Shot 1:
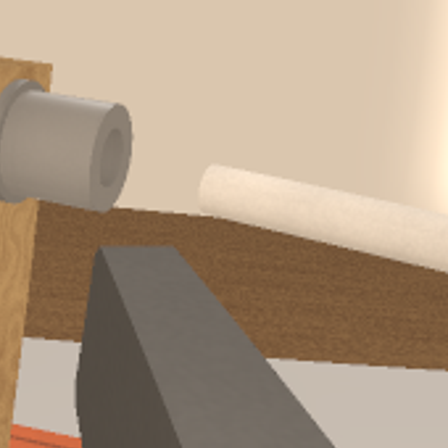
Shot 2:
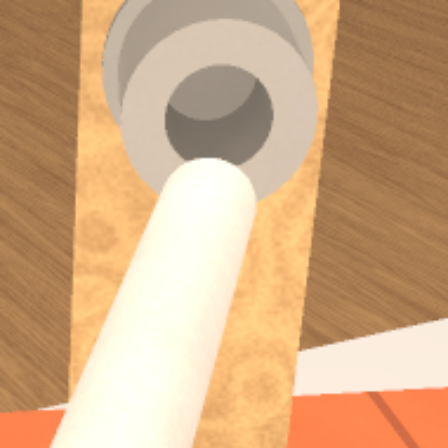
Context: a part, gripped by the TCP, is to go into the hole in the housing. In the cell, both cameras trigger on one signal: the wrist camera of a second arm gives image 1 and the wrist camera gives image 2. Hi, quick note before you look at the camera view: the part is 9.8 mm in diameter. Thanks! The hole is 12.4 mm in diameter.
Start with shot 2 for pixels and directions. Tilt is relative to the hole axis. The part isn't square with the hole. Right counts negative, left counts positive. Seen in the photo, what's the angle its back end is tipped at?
10°

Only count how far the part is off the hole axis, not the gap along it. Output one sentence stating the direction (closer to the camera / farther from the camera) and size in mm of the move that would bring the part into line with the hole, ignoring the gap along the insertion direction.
Move it 1.3 mm closer to the camera.

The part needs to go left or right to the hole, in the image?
Right

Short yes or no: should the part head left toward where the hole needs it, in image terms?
No

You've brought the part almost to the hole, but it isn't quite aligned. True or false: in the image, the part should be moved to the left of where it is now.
False

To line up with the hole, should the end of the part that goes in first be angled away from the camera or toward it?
toward

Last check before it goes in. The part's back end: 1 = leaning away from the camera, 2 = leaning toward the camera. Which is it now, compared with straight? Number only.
2
